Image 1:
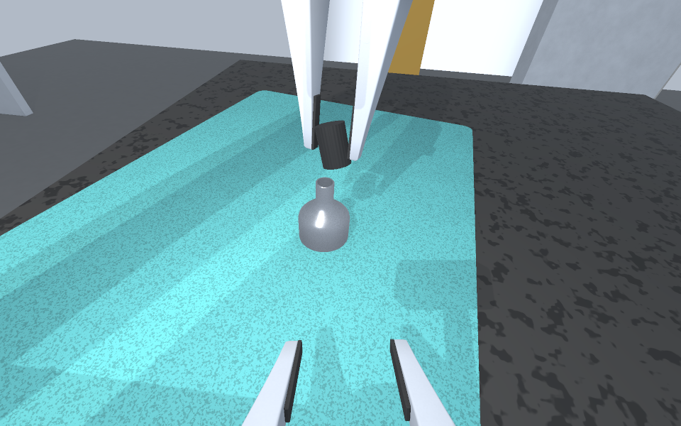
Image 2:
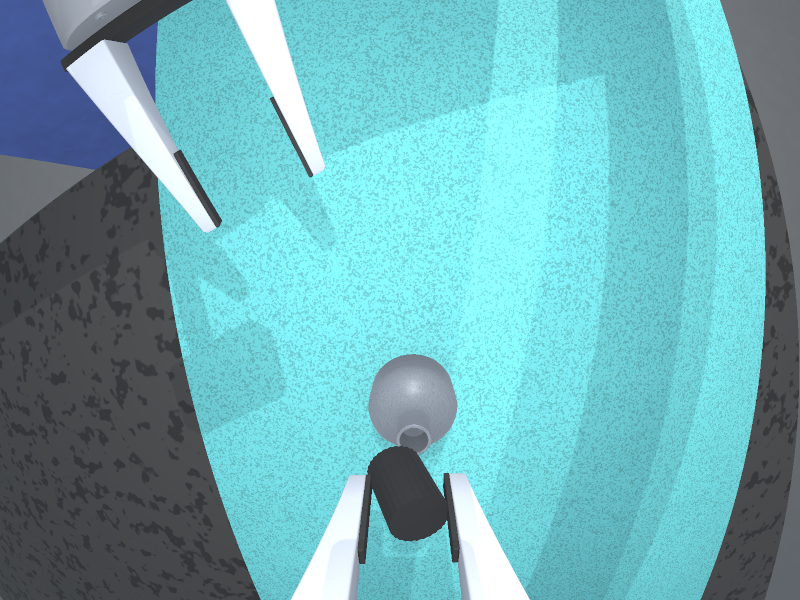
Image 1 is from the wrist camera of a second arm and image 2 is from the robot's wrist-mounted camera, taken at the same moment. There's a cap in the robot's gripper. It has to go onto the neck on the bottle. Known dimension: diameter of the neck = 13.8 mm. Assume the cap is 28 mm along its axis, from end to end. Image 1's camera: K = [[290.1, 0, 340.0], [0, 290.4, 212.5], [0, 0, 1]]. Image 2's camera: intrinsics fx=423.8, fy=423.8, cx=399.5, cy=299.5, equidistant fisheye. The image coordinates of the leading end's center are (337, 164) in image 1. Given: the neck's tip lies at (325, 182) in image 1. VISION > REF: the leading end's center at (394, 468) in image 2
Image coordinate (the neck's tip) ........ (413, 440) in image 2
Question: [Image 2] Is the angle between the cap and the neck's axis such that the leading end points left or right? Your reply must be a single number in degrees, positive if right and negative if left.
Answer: -18
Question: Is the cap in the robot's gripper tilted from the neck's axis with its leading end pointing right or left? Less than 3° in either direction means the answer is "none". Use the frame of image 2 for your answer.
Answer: Left
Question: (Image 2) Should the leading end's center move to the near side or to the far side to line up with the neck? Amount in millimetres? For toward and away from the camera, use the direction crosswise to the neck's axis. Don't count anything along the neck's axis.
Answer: 4.0 mm to the near side
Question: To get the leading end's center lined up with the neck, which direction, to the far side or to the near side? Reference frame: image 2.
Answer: Near side
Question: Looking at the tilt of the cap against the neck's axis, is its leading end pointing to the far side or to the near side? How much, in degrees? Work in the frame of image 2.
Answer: 8° to the near side
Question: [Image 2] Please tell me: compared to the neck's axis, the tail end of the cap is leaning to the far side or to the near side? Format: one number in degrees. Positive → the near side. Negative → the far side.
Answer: -8
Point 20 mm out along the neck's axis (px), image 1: (325, 158)
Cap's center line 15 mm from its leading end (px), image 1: (333, 143)
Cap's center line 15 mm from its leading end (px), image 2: (406, 494)
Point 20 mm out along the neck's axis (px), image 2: (414, 466)
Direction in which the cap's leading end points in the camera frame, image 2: [-0.30, -0.27, 0.92]
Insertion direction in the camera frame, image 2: [0.02, -0.15, 0.99]
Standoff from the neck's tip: 14.8 mm
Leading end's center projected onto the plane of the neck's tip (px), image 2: (395, 449)
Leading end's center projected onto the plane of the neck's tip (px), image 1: (336, 182)
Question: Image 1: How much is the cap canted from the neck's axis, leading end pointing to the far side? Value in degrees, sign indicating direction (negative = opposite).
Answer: -15
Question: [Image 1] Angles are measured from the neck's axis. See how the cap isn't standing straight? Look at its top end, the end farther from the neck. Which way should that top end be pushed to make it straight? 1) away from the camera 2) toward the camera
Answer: 2
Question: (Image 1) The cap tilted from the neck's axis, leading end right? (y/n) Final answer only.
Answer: Yes
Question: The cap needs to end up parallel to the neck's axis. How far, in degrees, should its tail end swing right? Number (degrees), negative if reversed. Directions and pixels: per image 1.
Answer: 13
